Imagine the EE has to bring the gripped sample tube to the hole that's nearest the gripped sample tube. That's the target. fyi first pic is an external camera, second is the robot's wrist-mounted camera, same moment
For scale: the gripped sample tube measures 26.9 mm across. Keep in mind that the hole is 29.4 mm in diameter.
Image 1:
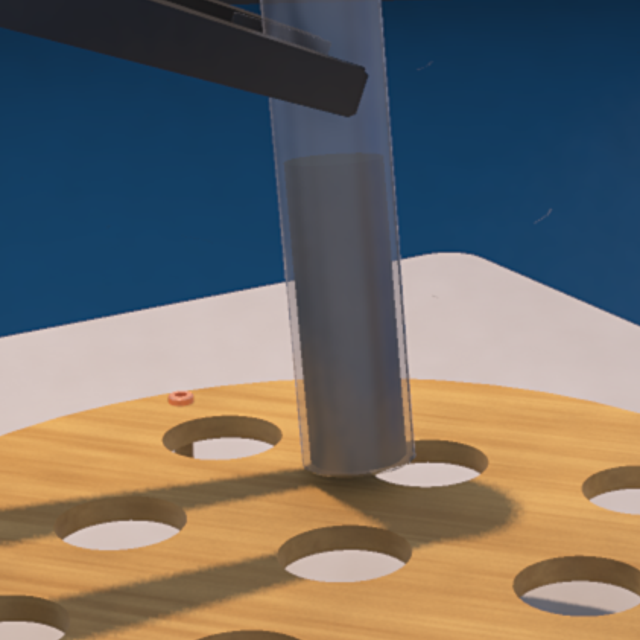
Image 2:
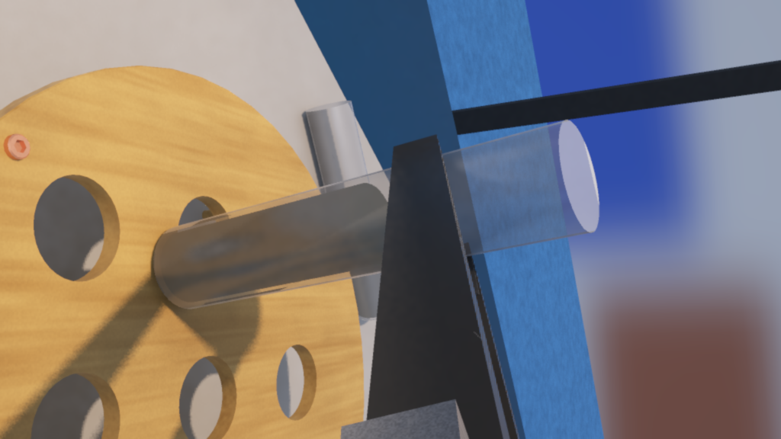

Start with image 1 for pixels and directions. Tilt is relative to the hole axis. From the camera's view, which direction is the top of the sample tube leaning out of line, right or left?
Left

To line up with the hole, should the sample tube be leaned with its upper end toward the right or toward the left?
Its upper end should be leaned toward the right.

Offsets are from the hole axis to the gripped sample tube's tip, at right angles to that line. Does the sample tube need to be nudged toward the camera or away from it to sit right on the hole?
Away from it

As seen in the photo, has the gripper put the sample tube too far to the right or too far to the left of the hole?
It has put it too far to the left.

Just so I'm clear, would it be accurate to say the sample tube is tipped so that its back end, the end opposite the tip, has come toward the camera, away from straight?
No
